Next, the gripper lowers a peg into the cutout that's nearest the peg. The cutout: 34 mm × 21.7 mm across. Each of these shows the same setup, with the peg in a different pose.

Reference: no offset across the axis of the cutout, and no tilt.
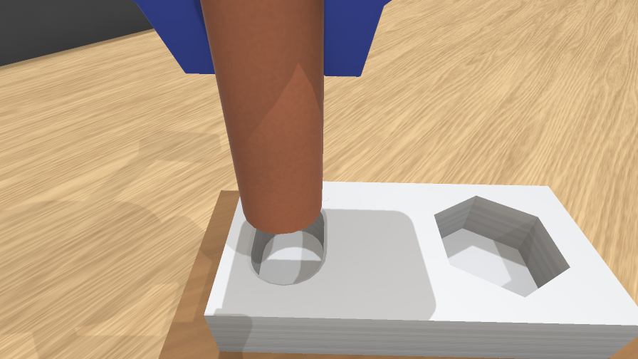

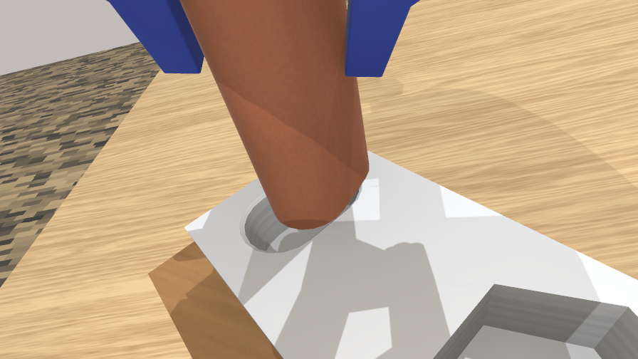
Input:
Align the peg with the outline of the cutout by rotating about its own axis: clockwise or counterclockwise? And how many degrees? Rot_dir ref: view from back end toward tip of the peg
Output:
clockwise, 18°
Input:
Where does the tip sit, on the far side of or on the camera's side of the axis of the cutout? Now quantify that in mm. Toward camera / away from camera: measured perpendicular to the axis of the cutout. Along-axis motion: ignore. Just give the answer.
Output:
far side, 3.9 mm
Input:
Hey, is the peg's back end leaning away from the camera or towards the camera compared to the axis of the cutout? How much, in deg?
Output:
0°
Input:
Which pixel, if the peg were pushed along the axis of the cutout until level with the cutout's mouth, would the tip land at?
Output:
(322, 184)
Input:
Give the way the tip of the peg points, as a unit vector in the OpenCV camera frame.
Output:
[0.20, 0.72, 0.66]
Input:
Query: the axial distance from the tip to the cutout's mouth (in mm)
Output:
0.1 mm

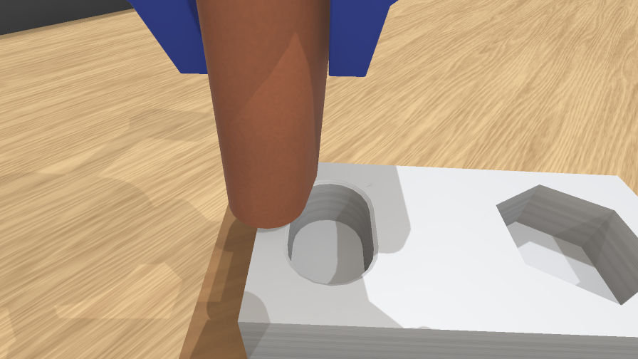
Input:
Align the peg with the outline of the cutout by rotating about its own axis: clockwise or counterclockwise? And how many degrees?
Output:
counterclockwise, 12°
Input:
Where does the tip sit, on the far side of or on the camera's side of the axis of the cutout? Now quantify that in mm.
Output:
far side, 12.1 mm
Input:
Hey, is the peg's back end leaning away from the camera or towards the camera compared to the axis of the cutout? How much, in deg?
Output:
towards, 2°
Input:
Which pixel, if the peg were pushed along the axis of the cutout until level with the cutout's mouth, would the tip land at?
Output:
(276, 192)
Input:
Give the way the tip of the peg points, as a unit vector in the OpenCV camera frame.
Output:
[-0.09, 0.71, 0.69]
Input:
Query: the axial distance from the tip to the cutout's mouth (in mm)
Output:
3.7 mm

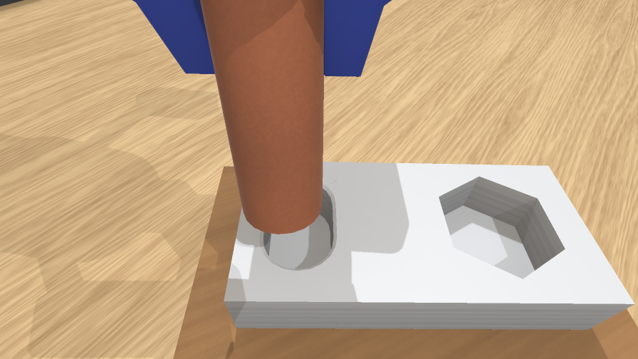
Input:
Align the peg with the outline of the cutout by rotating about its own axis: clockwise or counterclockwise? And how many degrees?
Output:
counterclockwise, 2°
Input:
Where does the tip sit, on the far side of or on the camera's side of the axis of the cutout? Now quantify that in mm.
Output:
camera's side, 2.3 mm
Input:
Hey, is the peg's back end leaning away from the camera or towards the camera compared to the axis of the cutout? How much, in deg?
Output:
away, 8°
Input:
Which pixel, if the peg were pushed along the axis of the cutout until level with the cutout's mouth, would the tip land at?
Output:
(288, 225)
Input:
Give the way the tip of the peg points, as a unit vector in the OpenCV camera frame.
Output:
[-0.01, 0.76, 0.65]
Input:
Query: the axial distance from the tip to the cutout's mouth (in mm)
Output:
17.7 mm

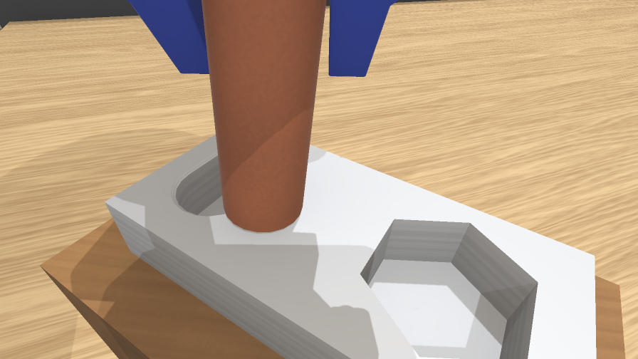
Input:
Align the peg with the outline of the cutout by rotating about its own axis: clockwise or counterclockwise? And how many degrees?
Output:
clockwise, 30°
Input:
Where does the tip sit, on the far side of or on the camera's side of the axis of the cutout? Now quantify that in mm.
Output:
camera's side, 9.6 mm
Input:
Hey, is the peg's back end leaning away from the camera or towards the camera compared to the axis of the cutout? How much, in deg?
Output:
towards, 2°
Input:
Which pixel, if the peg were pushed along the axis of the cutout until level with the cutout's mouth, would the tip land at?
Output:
(267, 191)
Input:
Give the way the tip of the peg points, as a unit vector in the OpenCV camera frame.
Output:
[-0.12, 0.74, 0.66]
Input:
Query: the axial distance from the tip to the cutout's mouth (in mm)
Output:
1.7 mm

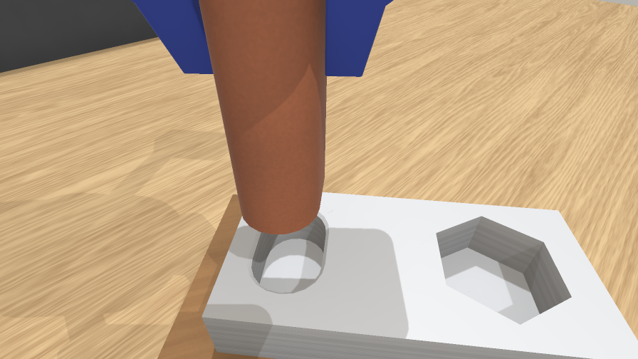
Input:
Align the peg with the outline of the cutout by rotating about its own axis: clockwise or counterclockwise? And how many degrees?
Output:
0°
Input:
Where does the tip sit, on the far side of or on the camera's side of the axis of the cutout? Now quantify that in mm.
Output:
camera's side, 0.6 mm
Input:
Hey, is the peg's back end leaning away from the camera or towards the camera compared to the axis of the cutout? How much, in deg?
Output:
0°
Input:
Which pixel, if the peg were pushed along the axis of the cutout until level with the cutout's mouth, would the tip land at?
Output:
(289, 245)
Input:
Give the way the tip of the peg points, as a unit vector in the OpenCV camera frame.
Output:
[-0.01, 0.76, 0.65]
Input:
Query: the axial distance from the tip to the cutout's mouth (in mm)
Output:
23.7 mm

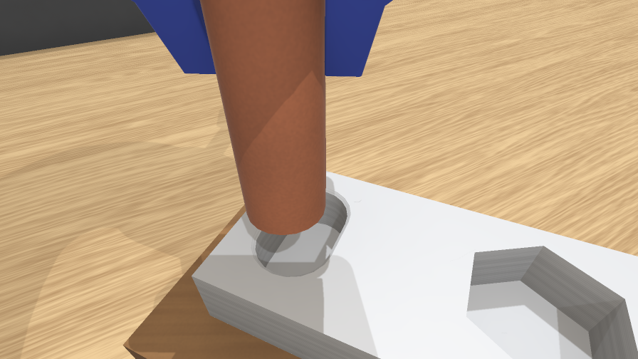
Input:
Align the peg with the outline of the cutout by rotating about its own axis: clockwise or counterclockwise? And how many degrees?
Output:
clockwise, 23°
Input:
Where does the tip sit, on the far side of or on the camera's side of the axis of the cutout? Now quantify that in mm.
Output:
far side, 1.8 mm
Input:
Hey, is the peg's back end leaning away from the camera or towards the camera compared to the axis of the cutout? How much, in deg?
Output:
away, 2°
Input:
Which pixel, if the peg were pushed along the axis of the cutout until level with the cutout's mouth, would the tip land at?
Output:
(292, 222)
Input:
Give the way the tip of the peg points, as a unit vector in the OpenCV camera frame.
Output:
[0.01, 0.77, 0.64]
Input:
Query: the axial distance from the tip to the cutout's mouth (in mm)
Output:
13.1 mm

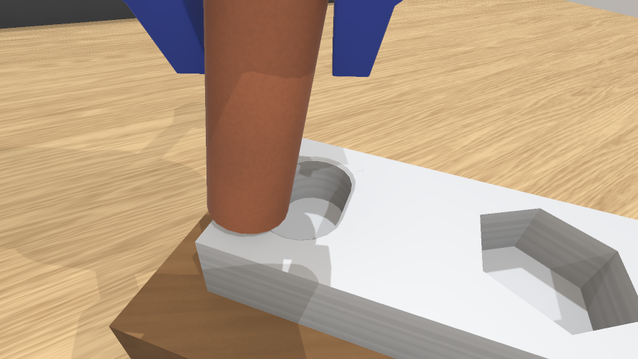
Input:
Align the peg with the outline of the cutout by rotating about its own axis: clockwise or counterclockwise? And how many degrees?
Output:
clockwise, 17°
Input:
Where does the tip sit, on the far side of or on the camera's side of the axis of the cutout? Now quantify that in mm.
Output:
camera's side, 1.2 mm
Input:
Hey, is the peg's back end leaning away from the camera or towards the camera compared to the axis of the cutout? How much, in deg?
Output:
0°
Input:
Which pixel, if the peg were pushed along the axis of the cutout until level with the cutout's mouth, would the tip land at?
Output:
(253, 196)
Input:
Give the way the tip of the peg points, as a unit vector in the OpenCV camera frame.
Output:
[-0.20, 0.76, 0.62]
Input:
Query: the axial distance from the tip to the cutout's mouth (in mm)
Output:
2.7 mm
